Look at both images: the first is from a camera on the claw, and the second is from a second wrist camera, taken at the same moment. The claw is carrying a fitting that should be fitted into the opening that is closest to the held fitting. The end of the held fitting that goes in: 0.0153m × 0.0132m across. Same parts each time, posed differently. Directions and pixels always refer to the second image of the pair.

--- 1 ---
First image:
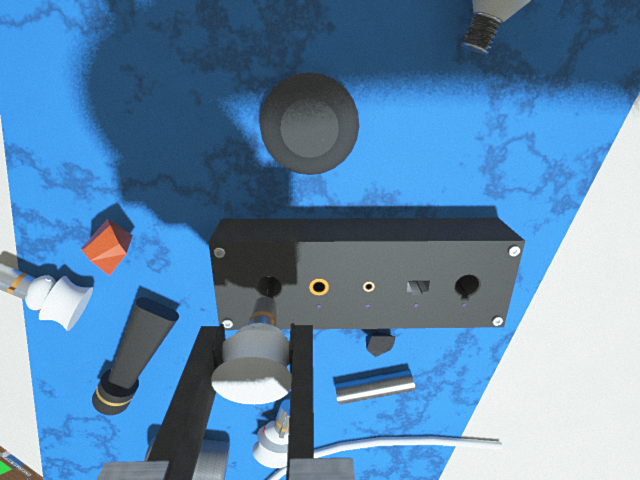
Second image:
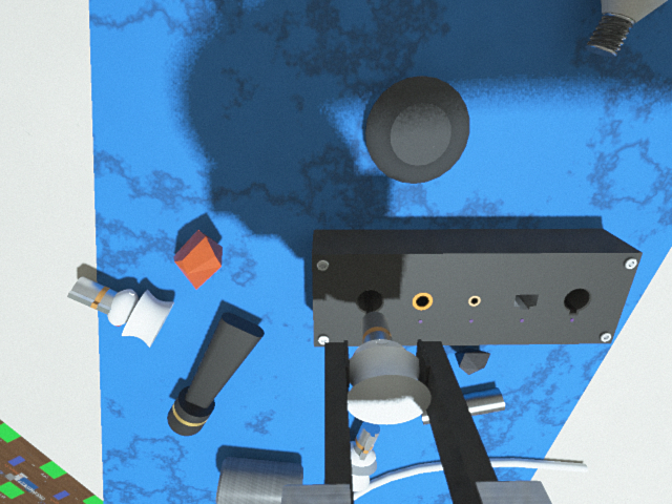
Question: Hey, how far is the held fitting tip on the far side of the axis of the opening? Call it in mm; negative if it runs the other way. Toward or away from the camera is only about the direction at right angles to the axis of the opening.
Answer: 0.0
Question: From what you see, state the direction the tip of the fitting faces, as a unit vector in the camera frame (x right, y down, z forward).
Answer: [-0.02, -0.42, 0.91]

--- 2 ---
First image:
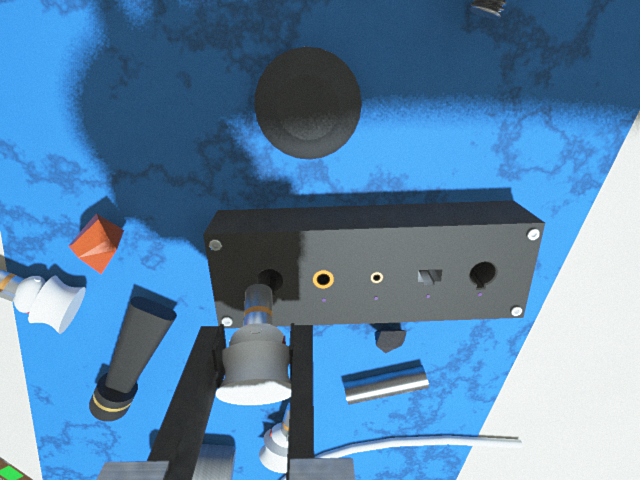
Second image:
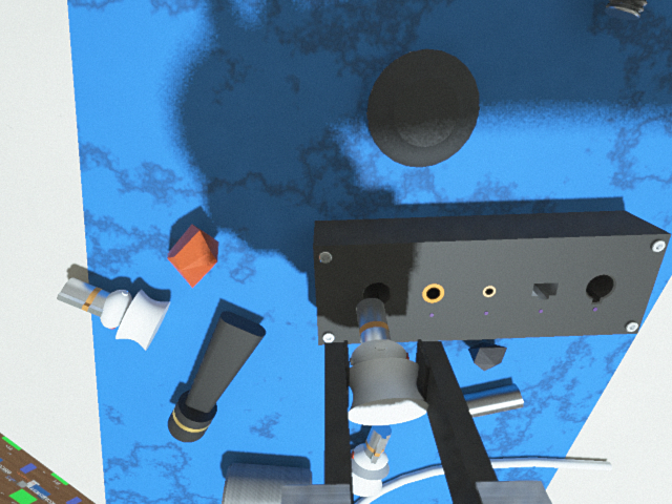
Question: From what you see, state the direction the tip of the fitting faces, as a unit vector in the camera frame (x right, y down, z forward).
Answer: [-0.09, -0.72, 0.69]

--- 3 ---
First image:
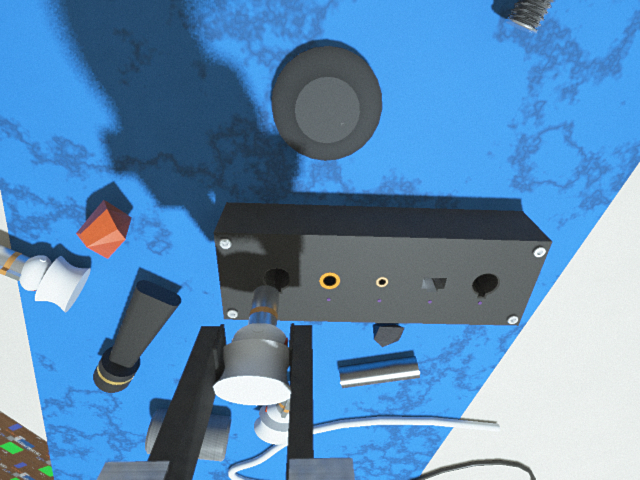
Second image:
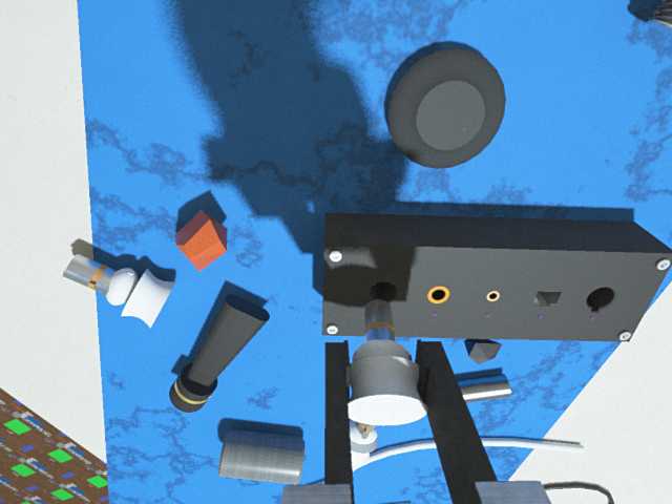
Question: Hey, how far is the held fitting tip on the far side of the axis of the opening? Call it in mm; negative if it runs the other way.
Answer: -0.9
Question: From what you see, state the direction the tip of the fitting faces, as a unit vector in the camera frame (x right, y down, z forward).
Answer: [0.01, -0.68, 0.74]
